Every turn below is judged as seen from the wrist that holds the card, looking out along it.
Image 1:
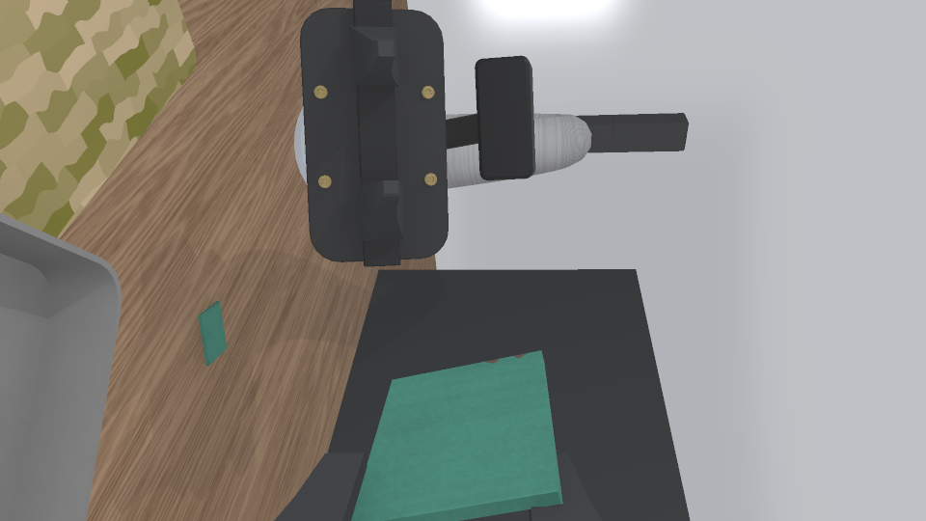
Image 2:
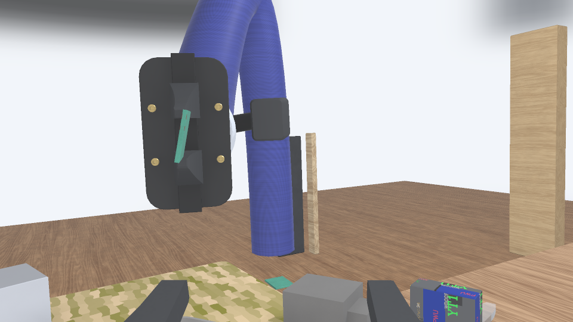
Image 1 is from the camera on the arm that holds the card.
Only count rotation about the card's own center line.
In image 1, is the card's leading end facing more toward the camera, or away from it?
away
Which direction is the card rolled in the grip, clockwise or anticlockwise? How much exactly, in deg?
anticlockwise, 12.1 degrees
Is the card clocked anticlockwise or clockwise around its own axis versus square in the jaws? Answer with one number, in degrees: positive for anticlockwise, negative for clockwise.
12.1
